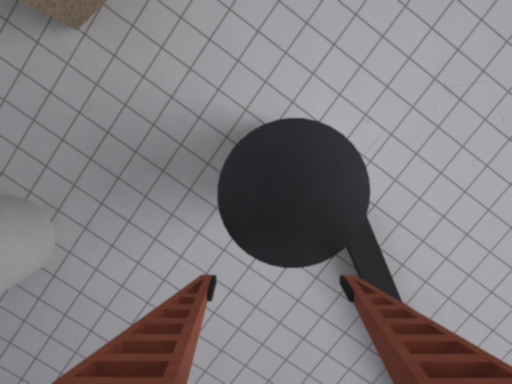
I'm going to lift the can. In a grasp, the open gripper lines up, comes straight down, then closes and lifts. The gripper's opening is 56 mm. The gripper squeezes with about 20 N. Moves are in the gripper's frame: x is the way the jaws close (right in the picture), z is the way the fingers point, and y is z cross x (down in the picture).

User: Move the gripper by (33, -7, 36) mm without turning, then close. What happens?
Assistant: A finger hits the can on the way in.
